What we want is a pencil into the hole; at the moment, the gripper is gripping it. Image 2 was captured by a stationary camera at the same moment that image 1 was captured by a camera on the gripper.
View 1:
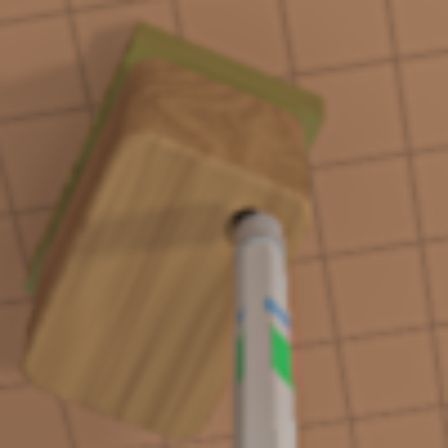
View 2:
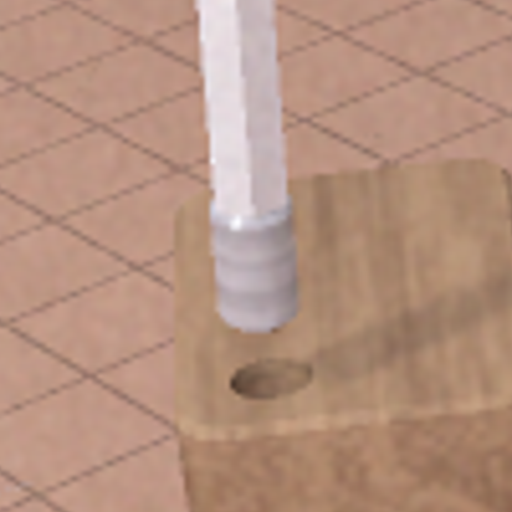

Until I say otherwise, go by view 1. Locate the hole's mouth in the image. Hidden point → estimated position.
(248, 230)
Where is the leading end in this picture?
(259, 233)
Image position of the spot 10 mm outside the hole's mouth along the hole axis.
(248, 258)
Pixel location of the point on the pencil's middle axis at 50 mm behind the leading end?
(261, 359)
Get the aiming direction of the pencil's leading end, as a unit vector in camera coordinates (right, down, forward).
[-0.01, -0.27, 0.96]
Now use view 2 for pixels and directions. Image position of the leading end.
(260, 316)
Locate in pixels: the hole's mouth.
(271, 378)
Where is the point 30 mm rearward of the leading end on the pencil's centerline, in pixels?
(237, 37)
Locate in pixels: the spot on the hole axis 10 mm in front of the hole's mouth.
(258, 285)
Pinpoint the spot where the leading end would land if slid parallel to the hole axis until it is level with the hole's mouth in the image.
(272, 399)
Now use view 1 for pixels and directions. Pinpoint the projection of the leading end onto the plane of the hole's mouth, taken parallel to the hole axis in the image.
(258, 209)
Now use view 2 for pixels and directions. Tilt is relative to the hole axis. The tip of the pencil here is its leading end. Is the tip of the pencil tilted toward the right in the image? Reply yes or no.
no
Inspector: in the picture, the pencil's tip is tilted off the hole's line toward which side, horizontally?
Left
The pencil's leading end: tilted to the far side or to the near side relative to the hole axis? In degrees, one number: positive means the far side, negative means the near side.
7
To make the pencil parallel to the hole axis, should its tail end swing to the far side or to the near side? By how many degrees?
far side, 7 deg
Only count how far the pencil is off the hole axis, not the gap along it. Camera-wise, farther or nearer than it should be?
Nearer
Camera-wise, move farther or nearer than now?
Farther
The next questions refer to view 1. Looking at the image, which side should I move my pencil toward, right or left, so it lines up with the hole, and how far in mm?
Left, 1.8 mm
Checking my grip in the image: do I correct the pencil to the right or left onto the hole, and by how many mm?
Left, 1.8 mm
